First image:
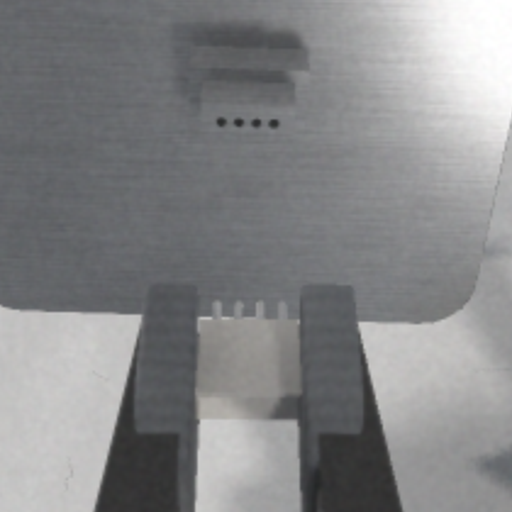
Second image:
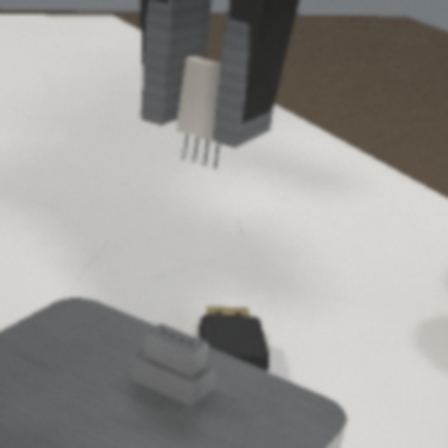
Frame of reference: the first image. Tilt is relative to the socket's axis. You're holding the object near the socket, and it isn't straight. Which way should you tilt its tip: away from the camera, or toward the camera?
toward

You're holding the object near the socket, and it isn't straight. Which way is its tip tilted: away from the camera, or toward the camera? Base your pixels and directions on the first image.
away

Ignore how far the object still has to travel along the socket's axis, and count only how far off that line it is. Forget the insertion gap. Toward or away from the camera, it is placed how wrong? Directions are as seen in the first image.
Too much toward the camera

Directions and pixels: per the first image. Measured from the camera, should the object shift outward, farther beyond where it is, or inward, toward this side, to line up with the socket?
Outward

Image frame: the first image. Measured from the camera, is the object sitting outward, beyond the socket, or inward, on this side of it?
Inward
